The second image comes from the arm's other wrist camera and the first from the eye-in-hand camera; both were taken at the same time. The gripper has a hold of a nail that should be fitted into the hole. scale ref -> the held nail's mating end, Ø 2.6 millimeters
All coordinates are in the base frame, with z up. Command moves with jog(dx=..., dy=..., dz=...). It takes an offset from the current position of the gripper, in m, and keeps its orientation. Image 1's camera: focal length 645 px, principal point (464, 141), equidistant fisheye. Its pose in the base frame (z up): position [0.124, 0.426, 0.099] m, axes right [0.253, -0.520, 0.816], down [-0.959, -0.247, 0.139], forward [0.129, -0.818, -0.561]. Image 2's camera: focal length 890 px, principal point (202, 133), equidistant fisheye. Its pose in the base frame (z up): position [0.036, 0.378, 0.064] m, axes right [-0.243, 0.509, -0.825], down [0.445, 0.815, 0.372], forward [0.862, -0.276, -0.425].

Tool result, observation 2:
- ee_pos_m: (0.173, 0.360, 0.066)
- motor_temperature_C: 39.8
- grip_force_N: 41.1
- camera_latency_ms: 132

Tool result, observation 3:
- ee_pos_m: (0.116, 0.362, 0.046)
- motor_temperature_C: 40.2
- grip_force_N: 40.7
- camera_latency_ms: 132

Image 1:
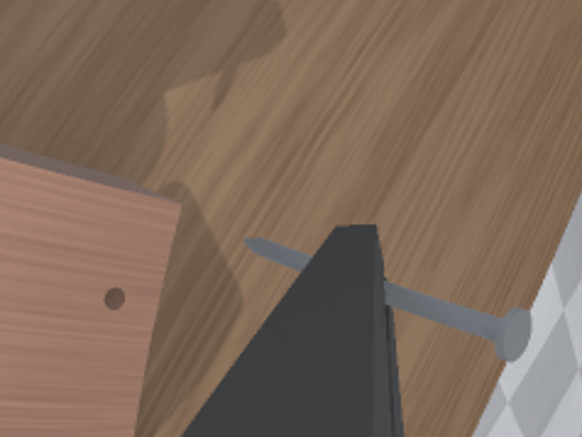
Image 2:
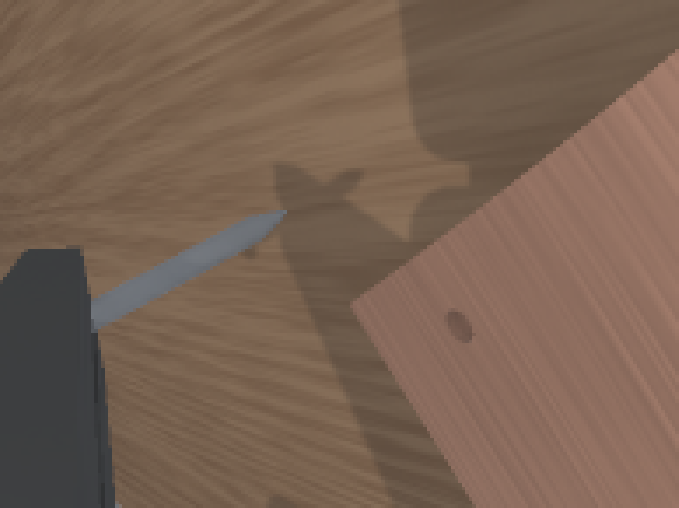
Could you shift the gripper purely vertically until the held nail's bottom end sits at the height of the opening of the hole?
jog(dx=0.000, dy=0.000, dz=-0.002)

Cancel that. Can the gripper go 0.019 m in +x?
jog(dx=0.019, dy=0.000, dz=0.000)

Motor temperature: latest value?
40.2 C
